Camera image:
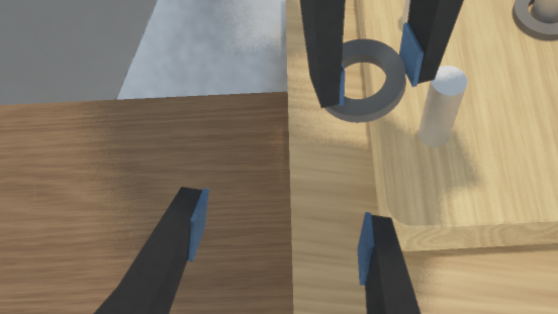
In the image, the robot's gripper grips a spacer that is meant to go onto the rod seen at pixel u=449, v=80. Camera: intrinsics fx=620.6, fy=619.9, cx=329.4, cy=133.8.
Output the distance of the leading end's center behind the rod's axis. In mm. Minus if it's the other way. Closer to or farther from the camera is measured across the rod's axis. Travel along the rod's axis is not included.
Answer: -17

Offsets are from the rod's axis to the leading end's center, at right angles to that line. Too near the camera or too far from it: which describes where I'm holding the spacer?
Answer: Too near the camera.

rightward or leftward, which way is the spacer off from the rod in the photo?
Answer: leftward

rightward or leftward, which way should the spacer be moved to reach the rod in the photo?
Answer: rightward

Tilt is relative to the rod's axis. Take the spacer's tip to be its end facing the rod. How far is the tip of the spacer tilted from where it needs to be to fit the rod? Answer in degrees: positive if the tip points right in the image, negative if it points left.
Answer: +9°

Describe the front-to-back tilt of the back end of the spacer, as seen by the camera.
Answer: Leaning toward the camera

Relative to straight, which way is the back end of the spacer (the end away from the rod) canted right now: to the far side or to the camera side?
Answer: Camera side
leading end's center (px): [361, 84]
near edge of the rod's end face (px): [446, 95]
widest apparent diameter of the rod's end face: 37 px
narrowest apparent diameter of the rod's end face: 29 px
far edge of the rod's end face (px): [451, 66]
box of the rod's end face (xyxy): [430, 65, 467, 95]
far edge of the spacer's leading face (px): [369, 47]
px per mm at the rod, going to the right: 3.3
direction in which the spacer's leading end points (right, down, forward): [0.16, 0.46, 0.87]
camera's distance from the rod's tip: 19.6 cm
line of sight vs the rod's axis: 37°
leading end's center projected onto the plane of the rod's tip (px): [359, 111]
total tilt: 10°
